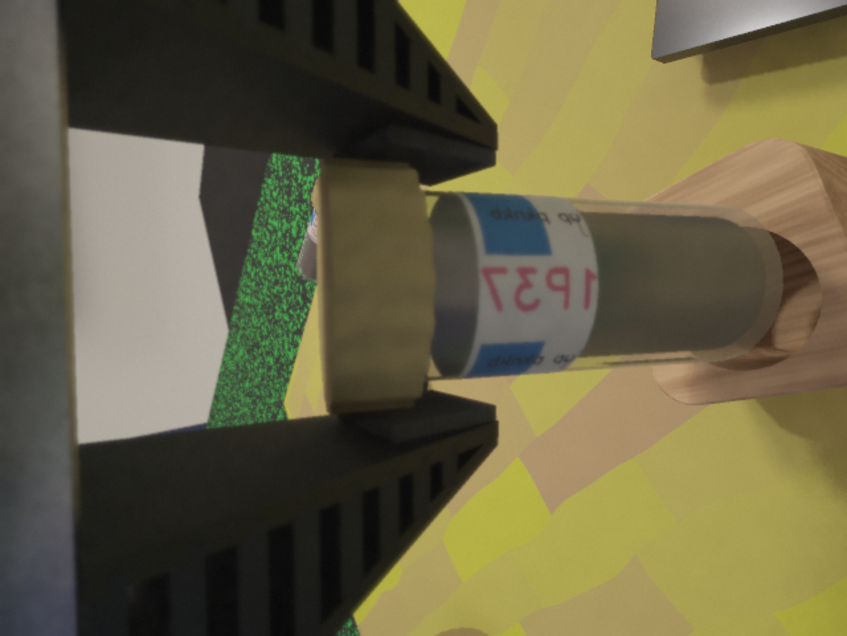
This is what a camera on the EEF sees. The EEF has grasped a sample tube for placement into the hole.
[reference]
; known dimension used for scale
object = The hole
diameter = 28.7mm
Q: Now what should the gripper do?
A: Swing the sample tube's tail end 5 degrees toward the bottom of the picture and 17 degrees nearer to the camera, pivoting on its tip. Move the sample tube 3 mm toward the bottom of the picture and 3 mm further from the camera. Then guide it straight in.
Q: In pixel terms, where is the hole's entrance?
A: x=732, y=299
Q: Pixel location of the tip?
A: x=710, y=284
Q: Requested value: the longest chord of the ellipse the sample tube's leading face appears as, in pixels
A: 140
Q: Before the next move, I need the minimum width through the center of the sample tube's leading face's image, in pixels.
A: 120
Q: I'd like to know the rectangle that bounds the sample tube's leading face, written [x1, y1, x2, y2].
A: [658, 213, 778, 353]
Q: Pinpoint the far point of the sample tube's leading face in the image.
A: x=659, y=293
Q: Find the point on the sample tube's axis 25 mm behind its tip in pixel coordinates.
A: x=590, y=285
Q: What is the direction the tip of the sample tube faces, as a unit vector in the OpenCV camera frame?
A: [0.96, -0.03, 0.28]
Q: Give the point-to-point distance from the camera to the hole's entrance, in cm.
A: 11.2 cm
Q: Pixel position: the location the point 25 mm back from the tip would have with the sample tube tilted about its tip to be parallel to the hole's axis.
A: x=628, y=292
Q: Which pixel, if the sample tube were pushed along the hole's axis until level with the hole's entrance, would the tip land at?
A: x=744, y=280
